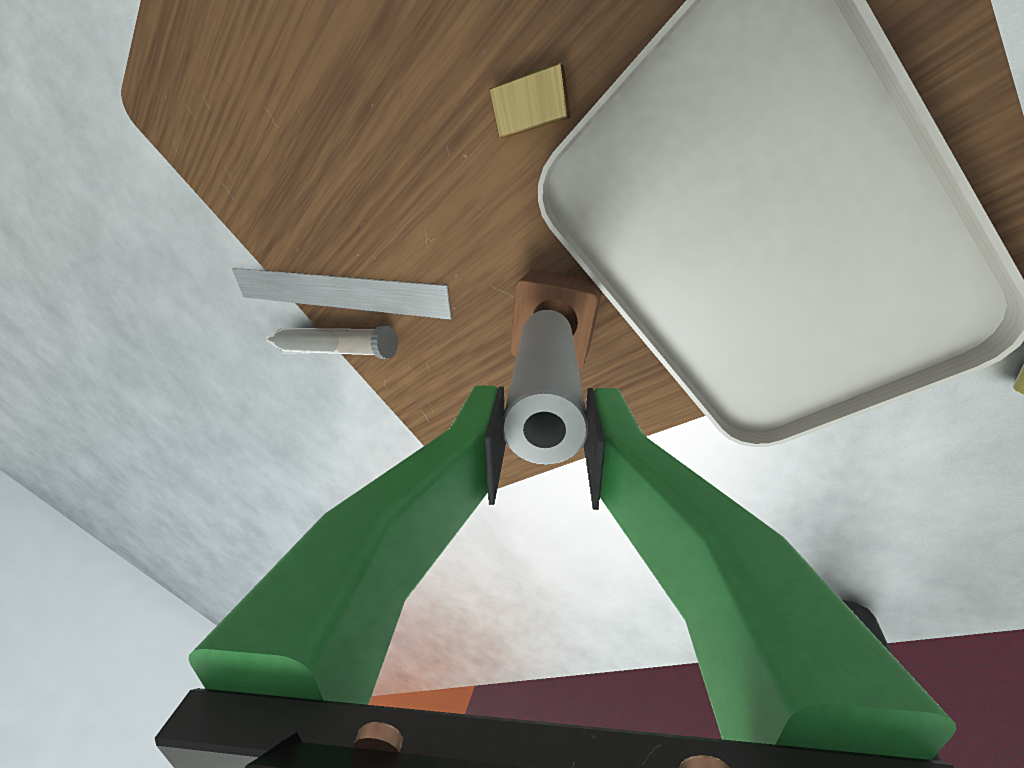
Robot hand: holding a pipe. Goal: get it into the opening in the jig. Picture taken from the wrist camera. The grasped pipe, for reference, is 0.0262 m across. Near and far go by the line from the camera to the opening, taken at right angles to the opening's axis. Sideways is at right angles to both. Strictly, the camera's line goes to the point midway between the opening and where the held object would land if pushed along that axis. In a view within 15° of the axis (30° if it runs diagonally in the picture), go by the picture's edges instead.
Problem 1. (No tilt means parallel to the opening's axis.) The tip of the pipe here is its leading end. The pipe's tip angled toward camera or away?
away
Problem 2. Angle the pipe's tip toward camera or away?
toward
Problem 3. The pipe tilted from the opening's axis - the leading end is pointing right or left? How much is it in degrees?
9° left
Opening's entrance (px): (554, 321)
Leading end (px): (546, 334)
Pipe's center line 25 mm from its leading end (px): (546, 349)
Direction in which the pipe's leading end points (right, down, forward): [0.09, -0.42, 0.90]
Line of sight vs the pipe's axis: 17°
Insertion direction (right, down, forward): [0.32, -0.50, 0.80]
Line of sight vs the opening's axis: 25°
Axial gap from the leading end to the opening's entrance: 1.78 cm
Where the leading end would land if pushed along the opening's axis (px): (554, 321)
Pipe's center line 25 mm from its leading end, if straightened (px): (534, 354)
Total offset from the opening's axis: 0.01 cm
